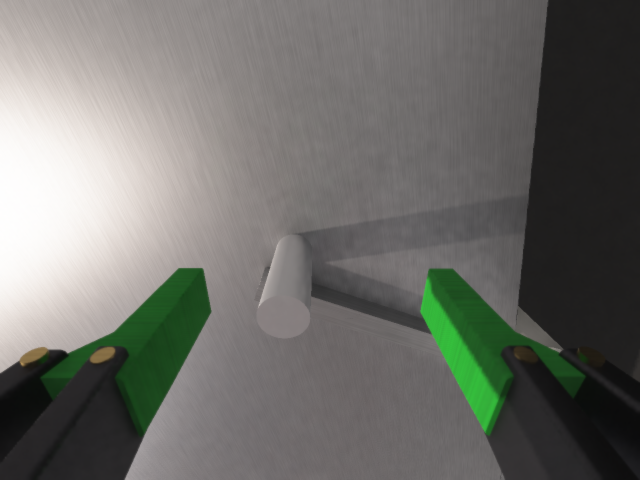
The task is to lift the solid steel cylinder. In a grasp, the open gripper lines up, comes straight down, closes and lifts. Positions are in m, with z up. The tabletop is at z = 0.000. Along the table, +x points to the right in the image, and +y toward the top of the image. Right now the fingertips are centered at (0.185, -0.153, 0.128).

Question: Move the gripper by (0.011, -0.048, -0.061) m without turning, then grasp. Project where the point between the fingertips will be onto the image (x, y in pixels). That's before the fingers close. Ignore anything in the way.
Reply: (333, 298)

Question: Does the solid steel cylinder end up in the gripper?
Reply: No

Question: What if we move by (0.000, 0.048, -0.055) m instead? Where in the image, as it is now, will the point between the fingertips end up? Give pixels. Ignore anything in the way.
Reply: (316, 146)

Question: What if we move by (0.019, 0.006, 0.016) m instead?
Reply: (374, 304)

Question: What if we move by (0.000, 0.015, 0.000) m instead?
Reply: (316, 257)

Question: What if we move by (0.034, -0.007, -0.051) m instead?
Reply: (376, 248)

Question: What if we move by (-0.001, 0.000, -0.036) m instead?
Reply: (314, 250)

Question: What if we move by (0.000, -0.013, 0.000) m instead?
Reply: (316, 318)

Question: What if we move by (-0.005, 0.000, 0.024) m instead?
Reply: (300, 335)

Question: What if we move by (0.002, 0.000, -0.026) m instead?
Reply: (320, 259)
